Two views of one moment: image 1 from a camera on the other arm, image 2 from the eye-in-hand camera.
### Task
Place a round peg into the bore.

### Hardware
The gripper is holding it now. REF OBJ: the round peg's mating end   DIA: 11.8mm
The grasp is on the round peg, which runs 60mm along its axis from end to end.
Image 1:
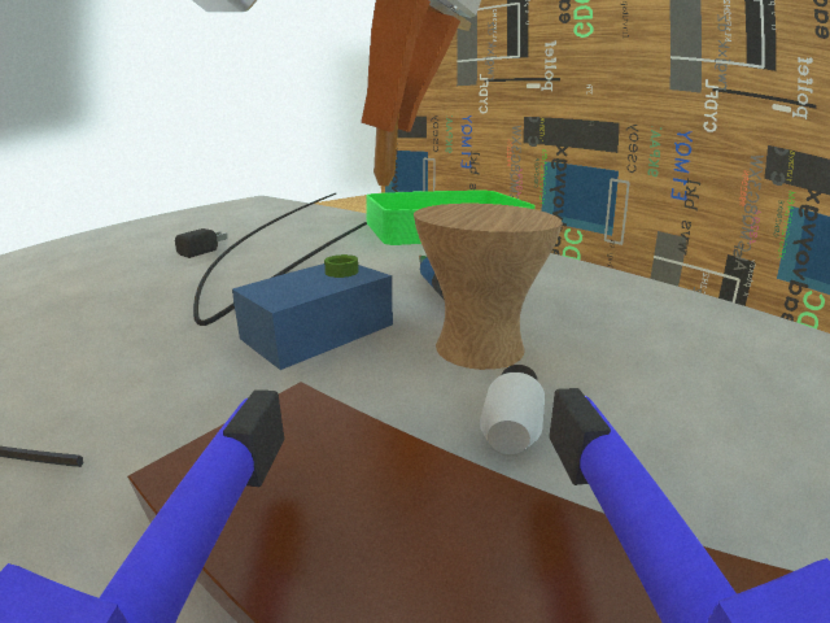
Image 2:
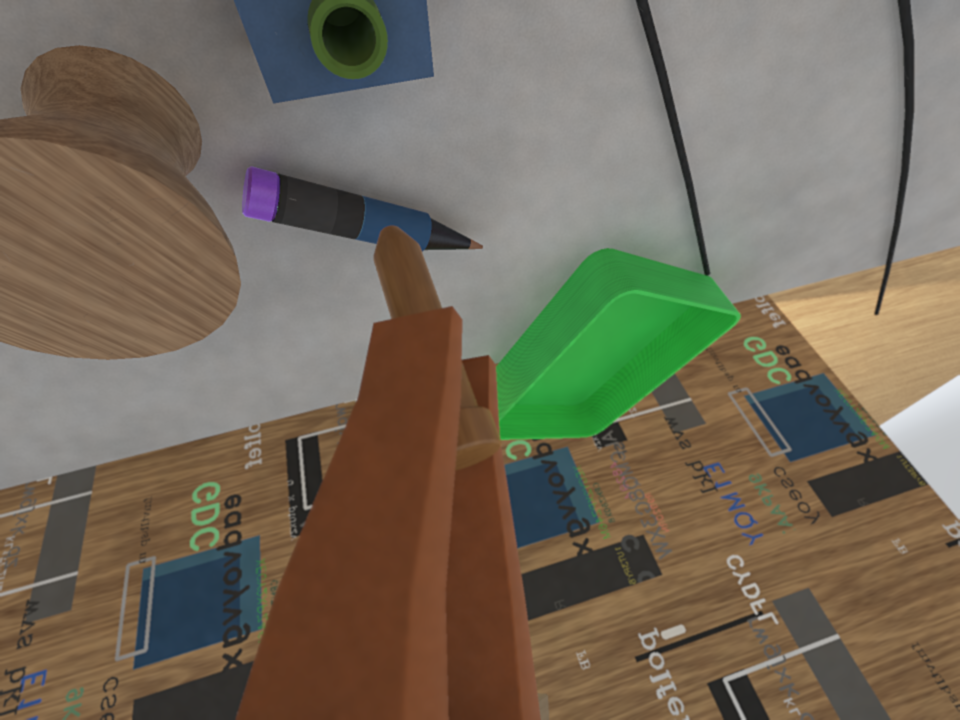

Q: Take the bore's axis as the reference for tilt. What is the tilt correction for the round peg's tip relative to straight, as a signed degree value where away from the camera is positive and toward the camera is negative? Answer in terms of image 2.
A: +8°
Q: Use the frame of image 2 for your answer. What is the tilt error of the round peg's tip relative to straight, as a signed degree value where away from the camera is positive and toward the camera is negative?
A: -8°
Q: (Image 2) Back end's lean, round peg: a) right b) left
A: a
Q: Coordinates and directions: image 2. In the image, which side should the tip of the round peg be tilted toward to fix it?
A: Right
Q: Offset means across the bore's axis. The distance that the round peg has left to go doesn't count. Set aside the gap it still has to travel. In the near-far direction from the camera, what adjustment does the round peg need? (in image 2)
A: Move it nearer the camera.
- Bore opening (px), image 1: [341, 259]
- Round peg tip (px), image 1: [383, 185]
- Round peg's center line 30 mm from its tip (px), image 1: [386, 132]
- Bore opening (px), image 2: [350, 39]
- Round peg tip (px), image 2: [390, 233]
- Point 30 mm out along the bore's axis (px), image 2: [369, 101]
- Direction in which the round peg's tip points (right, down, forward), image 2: [-0.32, -0.85, 0.42]
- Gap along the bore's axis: 37 mm
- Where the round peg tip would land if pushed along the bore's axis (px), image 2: [368, 152]
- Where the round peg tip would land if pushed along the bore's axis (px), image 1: [384, 249]
